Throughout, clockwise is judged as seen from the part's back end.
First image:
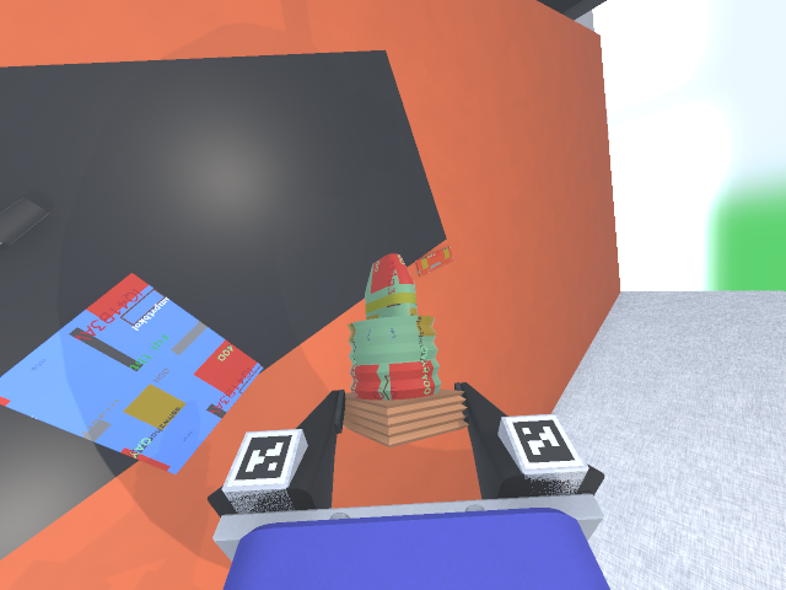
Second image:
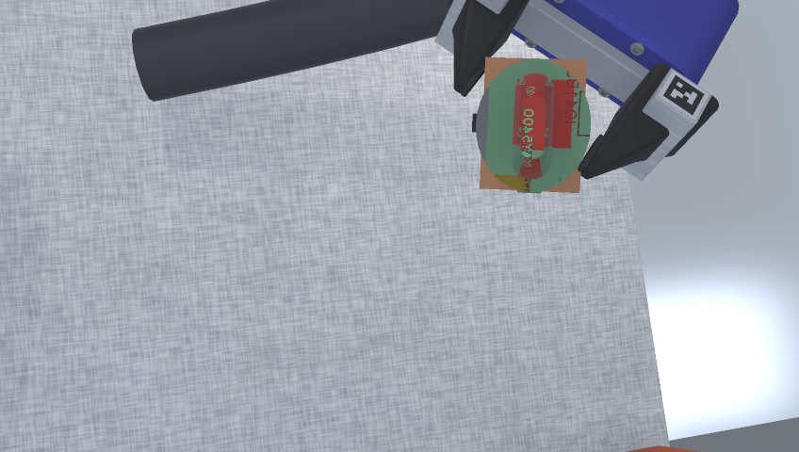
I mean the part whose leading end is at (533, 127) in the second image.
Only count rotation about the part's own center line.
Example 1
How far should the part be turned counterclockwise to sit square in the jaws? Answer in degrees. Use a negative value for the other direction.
32
